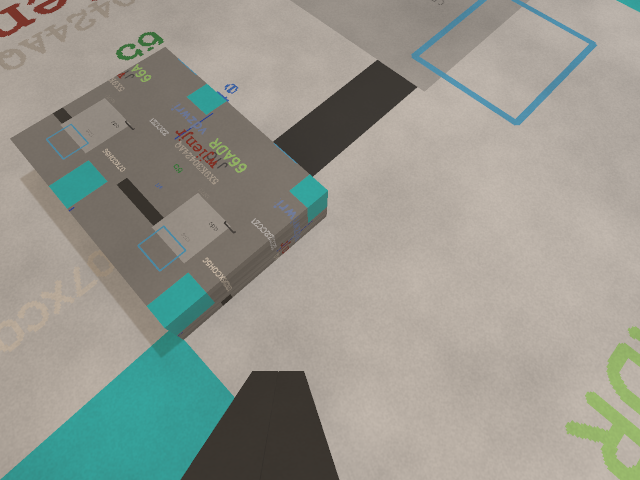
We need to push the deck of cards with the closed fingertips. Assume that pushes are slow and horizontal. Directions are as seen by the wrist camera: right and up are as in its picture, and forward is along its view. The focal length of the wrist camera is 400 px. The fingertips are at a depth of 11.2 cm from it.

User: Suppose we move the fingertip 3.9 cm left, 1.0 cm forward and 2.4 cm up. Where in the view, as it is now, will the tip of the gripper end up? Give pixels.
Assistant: (153, 289)

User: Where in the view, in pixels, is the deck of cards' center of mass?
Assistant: (173, 178)

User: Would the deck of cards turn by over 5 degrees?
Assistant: Yes

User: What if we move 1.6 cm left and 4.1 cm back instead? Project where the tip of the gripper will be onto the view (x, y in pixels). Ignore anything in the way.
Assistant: (165, 459)
